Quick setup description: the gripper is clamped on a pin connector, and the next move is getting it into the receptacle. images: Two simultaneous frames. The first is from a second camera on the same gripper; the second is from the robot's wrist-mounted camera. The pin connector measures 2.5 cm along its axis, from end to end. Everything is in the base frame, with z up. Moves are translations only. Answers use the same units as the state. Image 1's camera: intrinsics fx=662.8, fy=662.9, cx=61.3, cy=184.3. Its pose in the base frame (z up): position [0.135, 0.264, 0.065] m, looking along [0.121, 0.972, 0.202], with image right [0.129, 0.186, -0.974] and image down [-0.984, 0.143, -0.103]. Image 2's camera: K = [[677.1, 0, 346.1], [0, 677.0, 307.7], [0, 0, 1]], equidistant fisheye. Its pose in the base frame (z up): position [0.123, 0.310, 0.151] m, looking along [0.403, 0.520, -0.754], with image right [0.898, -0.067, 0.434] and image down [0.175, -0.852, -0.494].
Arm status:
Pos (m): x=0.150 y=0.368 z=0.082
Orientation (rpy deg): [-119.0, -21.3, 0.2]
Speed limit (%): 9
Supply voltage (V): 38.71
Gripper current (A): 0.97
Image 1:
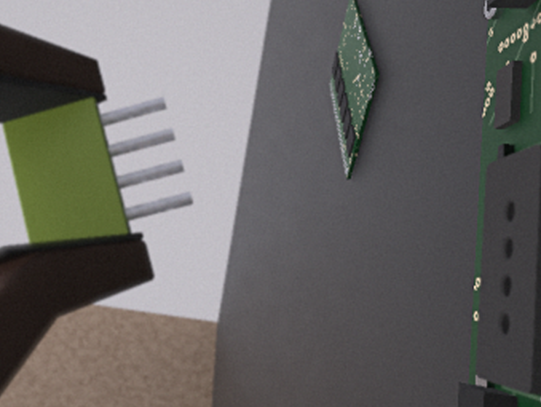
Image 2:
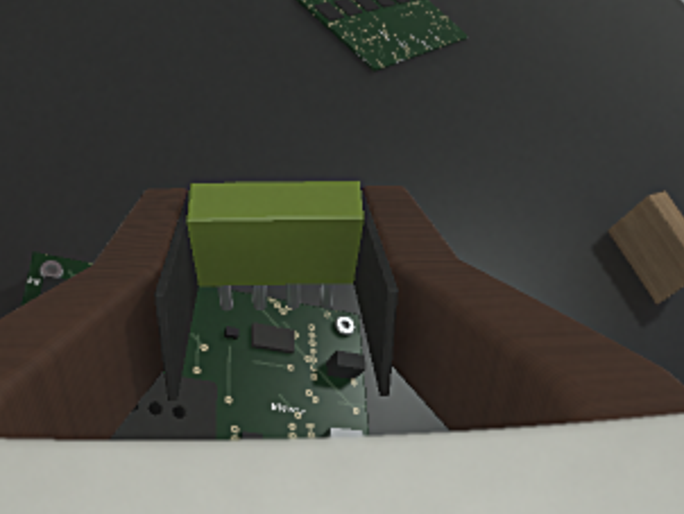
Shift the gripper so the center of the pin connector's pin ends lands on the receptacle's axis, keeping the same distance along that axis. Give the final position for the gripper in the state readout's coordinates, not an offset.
x=0.138 y=0.368 z=0.082
